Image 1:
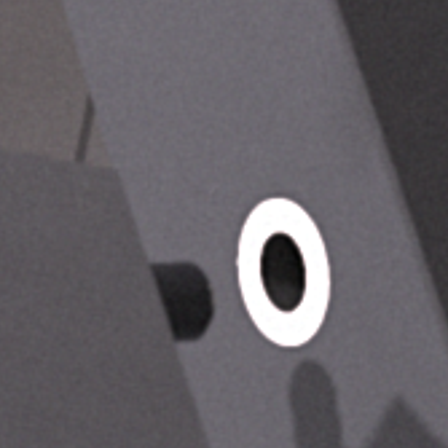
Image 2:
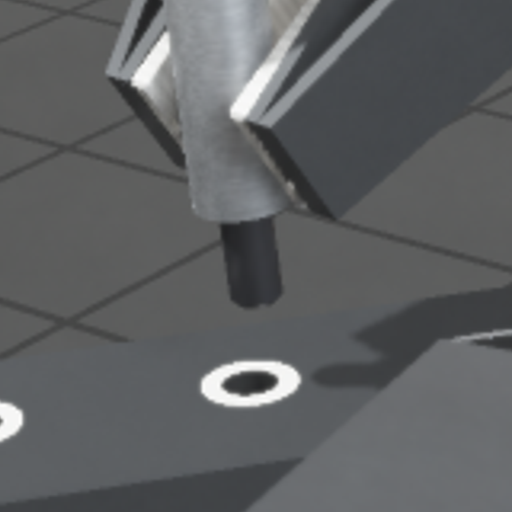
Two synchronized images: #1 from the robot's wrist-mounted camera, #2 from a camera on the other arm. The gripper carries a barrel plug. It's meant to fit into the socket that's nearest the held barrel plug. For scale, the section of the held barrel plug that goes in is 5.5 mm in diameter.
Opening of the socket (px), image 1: (283, 272)
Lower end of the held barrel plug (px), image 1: (198, 300)
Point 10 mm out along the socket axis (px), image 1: (166, 285)
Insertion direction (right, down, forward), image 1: [0.87, -0.04, 0.50]
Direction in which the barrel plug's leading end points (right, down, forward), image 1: [0.86, 0.01, 0.52]
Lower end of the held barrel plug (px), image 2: (257, 301)
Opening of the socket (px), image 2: (250, 383)
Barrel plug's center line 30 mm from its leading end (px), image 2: (218, 23)
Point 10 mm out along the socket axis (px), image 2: (241, 296)
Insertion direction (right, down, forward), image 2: [0.05, 0.89, 0.45]
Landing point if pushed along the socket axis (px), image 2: (264, 376)
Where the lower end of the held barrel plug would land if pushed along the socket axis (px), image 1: (298, 288)
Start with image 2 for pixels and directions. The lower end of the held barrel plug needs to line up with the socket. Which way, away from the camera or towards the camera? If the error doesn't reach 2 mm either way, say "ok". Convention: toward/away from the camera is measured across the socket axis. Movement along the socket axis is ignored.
ok
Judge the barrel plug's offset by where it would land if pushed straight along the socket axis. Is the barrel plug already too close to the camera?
No
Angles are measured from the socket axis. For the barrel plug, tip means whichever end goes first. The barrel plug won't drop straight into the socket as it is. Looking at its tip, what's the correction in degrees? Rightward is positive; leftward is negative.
-2.1°
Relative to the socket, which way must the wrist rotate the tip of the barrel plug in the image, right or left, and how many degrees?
Left, 2.1 degrees
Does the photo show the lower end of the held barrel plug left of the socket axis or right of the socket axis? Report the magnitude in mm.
Right, 1.6 mm
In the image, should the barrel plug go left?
Yes
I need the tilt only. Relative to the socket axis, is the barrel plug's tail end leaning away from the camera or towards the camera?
Away
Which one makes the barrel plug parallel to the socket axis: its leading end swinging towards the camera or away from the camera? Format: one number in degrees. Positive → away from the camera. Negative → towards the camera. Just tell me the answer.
+2.1
